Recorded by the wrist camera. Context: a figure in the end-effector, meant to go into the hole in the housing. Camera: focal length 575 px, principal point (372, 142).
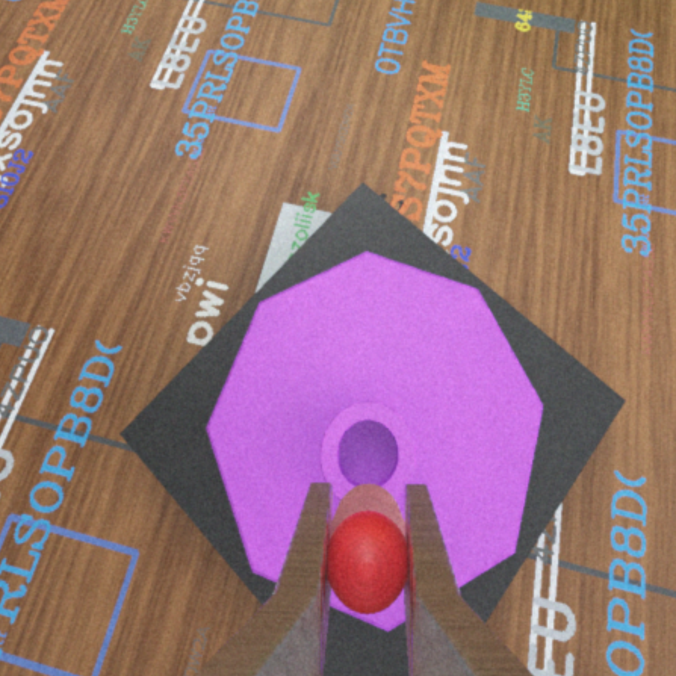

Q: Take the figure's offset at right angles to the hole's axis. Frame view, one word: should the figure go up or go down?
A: up
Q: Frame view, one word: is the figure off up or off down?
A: down
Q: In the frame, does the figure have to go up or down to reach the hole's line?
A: It has to go up in the frame.
